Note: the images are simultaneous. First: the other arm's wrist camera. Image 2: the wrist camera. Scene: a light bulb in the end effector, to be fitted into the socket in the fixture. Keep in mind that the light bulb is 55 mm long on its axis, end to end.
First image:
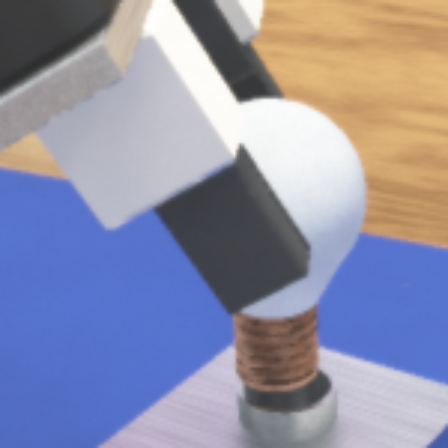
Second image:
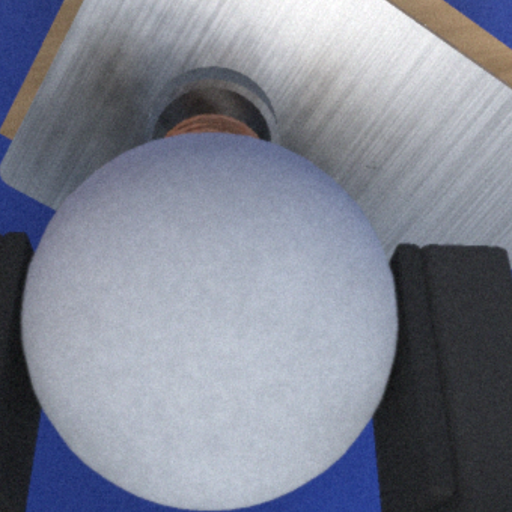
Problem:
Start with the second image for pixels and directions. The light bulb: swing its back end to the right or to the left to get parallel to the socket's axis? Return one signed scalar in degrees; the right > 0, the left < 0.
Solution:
-1
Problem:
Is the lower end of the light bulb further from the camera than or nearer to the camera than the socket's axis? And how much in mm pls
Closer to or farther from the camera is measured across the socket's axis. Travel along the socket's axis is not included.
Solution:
Further, 1.9 mm
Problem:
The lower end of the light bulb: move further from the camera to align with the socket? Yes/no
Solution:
No
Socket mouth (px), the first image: x=287, y=385
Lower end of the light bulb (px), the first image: x=277, y=370
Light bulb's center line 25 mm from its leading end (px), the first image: x=273, y=259
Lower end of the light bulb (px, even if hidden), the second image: x=211, y=167
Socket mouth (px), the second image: x=211, y=146
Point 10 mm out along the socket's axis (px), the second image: x=210, y=172
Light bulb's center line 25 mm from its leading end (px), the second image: x=210, y=251
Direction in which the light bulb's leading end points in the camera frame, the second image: [0.00, -0.48, 0.88]
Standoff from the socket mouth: 3.5 mm
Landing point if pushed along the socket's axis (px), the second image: x=211, y=158
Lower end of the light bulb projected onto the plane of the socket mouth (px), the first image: x=278, y=385
